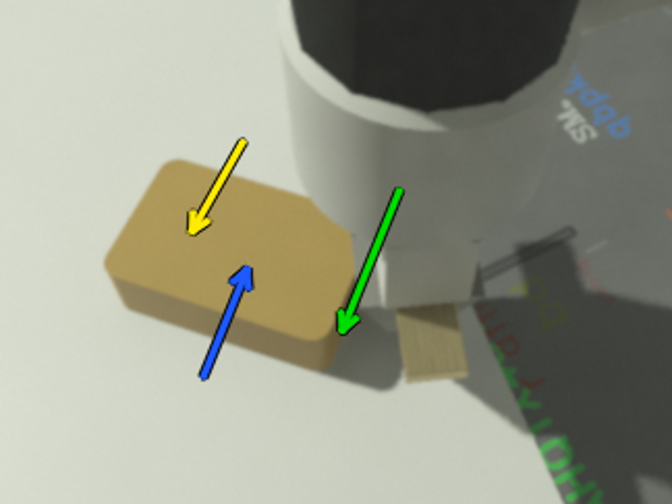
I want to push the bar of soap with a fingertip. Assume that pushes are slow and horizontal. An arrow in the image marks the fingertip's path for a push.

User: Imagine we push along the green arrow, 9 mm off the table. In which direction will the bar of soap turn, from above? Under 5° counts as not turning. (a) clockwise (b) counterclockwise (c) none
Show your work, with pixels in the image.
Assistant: The push goes from (399, 190) to (342, 330).
In the image, it goes mostly down.
The center of mass is at (245, 262). Projected to the push's height, it's at (246, 269).
The push's line passes right of the center of mass.
Pushing down, right of the center of mass, turns it clockwise.
Answer: a
